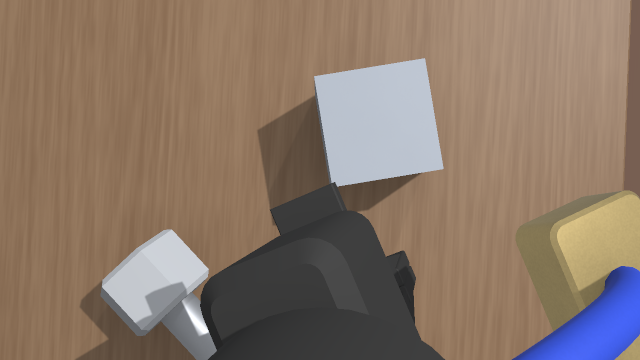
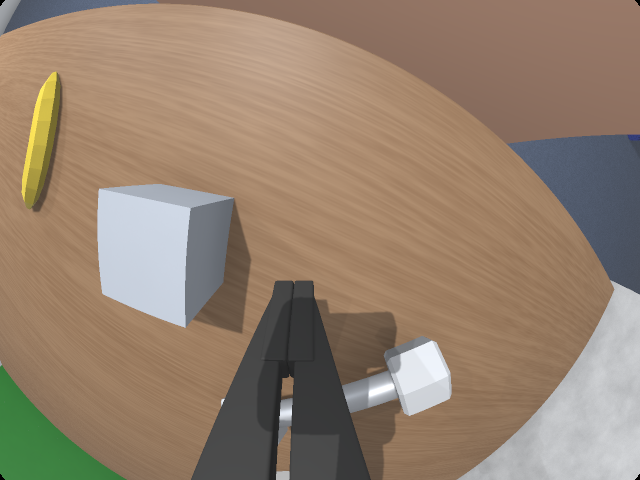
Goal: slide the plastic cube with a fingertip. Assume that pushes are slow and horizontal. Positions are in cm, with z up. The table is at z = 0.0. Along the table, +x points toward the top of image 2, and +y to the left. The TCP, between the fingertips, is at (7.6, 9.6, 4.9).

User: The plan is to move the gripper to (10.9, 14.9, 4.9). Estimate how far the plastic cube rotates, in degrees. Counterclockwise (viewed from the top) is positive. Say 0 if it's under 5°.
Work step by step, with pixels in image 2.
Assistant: The push goes from (294, 290) to (183, 223).
In image 2, it goes mostly left.
The center of mass is at (166, 243). Projected to the push's height, it's at (148, 252).
The push's line passes above the center of mass.
Pushing left, above the center of mass, turns it counterclockwise.
Answer: 19

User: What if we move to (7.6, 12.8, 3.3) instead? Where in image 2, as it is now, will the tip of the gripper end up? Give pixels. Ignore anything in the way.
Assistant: (238, 277)

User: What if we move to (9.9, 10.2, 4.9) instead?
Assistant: (278, 243)

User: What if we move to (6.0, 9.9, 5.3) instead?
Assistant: (289, 324)

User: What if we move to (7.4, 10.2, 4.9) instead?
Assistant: (281, 294)

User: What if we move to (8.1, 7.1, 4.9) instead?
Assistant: (348, 281)

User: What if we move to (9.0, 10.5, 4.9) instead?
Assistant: (272, 263)

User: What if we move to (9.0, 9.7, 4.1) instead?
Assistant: (291, 257)

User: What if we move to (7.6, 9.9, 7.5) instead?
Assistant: (280, 319)
